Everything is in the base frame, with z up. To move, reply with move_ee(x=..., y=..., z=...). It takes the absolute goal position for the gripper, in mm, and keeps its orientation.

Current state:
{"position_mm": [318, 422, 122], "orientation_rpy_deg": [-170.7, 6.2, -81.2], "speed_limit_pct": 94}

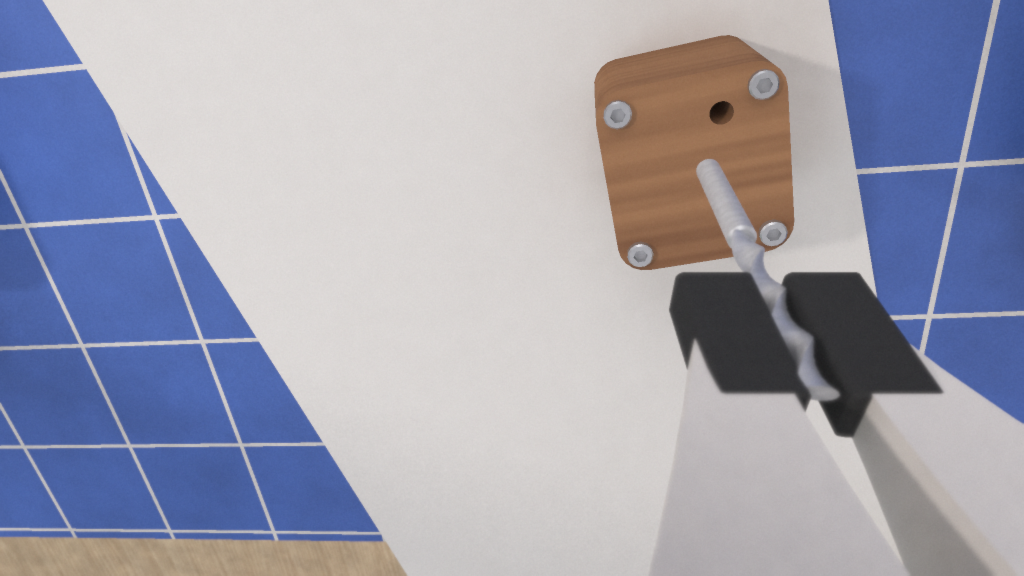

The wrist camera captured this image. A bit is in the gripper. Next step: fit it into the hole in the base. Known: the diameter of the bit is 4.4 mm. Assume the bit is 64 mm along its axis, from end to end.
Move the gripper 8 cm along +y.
move_ee(x=318, y=502, z=122)

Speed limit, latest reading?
94%
